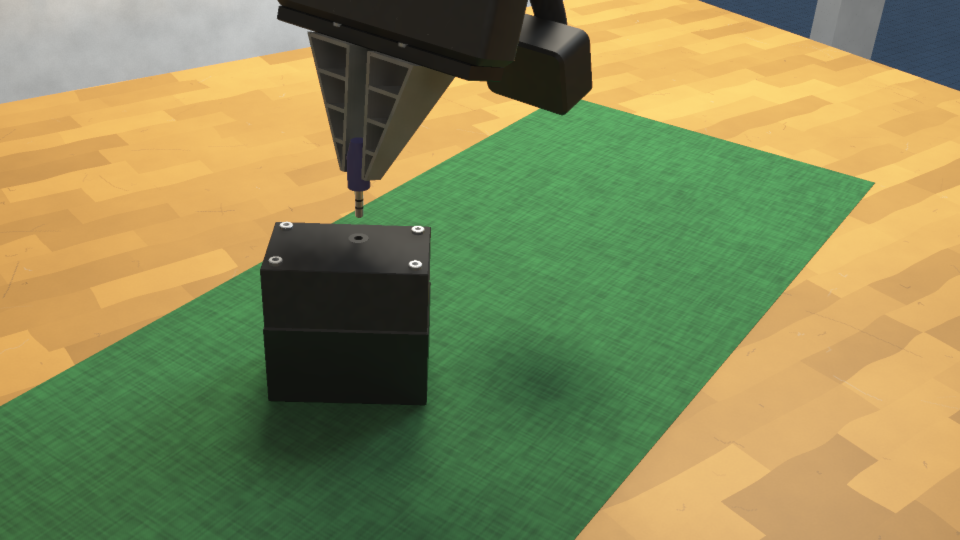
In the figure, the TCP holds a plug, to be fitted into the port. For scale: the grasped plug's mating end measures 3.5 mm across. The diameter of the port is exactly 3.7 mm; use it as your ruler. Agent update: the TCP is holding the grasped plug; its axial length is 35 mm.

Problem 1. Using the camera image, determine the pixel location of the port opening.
[358, 238]

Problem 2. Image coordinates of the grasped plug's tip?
[359, 216]

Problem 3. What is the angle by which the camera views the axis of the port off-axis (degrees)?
61 degrees

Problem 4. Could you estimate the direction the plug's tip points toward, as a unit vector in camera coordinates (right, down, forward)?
[-0.05, 0.86, 0.51]

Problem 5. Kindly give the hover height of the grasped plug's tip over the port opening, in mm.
10.0 mm

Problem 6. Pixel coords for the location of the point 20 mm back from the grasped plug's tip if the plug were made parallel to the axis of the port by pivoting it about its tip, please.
[358, 173]

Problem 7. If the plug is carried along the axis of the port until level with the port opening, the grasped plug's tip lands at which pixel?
[359, 237]

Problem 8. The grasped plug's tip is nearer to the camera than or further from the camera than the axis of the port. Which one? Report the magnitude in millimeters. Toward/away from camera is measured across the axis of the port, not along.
Further, 0.6 mm

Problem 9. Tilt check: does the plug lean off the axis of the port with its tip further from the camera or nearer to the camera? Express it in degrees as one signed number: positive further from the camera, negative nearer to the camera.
0
